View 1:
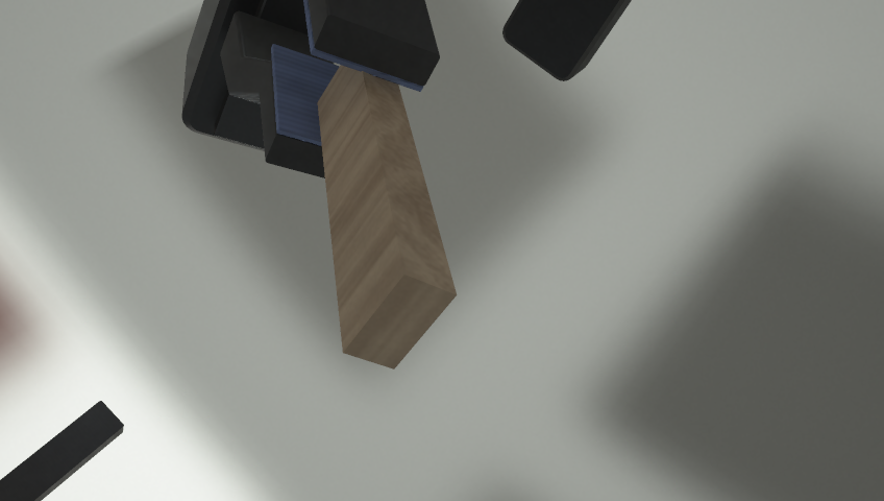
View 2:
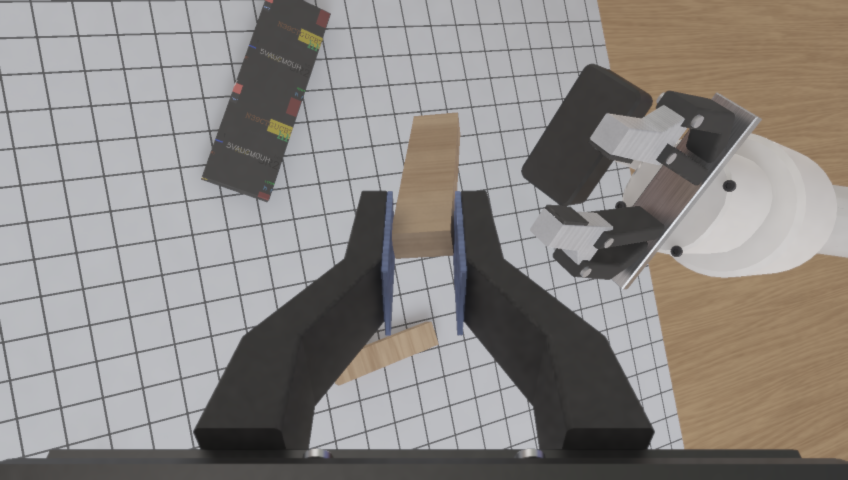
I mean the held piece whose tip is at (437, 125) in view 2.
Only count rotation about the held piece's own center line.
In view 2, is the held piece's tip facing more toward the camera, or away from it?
Away
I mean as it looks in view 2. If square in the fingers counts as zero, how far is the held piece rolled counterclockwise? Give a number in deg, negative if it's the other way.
+8
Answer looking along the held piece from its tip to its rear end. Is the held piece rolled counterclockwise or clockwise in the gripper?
Clockwise
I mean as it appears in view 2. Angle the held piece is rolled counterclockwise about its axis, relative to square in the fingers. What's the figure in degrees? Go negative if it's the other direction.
+8
